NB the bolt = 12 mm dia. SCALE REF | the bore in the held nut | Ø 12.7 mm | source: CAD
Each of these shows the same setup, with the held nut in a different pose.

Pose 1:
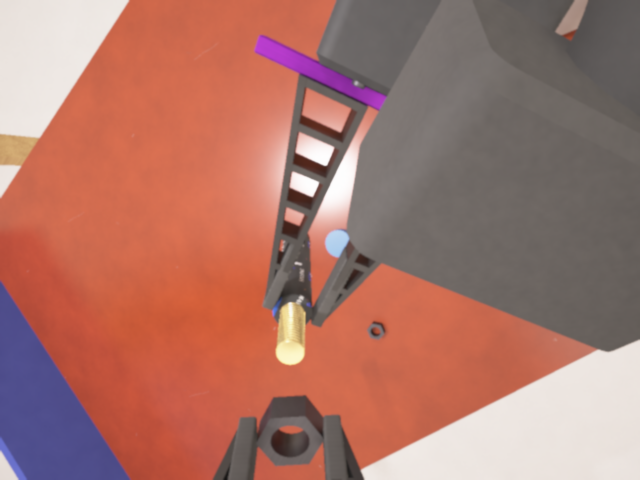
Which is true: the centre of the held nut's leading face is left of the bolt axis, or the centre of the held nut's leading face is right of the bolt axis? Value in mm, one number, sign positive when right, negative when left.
1.7
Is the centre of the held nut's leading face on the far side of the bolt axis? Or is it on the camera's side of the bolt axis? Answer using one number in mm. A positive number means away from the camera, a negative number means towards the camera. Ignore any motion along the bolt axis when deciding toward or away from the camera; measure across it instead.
7.6
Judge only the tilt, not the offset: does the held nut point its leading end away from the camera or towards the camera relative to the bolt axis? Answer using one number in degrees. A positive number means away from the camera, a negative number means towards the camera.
3
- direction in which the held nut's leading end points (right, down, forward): [-0.02, -0.29, 0.96]

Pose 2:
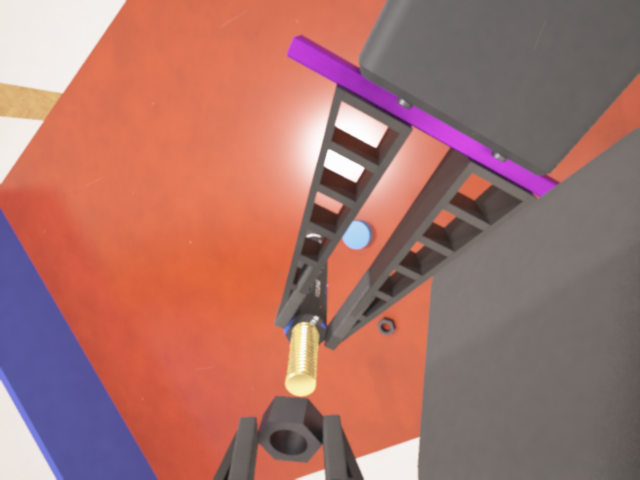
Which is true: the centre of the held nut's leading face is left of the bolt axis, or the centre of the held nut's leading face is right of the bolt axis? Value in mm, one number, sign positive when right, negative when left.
-1.2
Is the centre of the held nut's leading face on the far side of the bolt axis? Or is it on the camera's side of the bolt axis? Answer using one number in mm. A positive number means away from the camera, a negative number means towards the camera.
1.1
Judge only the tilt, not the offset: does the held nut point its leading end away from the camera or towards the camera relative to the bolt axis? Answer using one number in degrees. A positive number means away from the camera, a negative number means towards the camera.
-4
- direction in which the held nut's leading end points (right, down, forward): [0.13, -0.45, 0.88]

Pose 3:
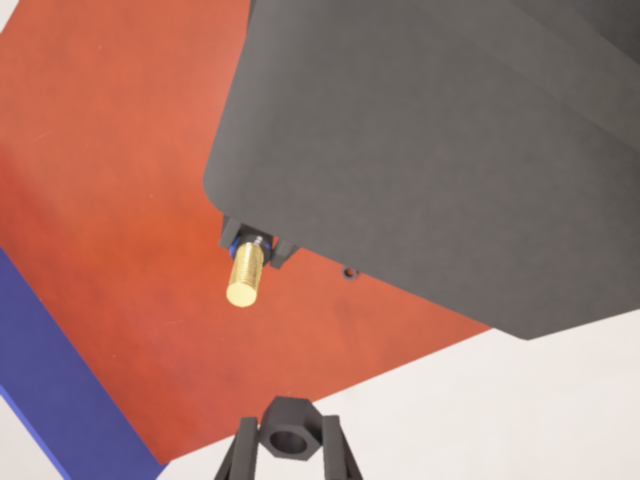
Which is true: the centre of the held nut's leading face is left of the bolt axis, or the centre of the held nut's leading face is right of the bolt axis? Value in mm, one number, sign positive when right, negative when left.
23.9
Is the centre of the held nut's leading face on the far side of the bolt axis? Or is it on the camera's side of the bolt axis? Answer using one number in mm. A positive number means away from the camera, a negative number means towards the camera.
22.2
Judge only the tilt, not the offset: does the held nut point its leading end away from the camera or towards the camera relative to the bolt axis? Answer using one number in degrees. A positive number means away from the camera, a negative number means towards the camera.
-3
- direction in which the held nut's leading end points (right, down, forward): [0.15, -0.50, 0.85]
